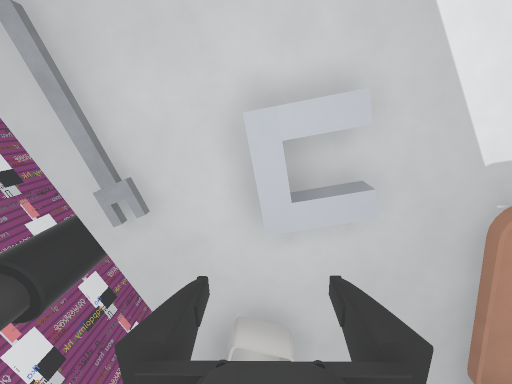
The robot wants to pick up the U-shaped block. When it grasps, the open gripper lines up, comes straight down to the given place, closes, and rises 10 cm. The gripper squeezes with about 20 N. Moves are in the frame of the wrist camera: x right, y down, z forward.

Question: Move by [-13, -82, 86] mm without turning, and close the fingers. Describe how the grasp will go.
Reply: It's held firmly, and lifts cleanly.

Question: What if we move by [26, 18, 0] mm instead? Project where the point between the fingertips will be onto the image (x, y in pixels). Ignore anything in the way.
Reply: [310, 314]

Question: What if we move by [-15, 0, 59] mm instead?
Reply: [247, 259]

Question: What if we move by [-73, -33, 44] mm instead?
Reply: [174, 224]
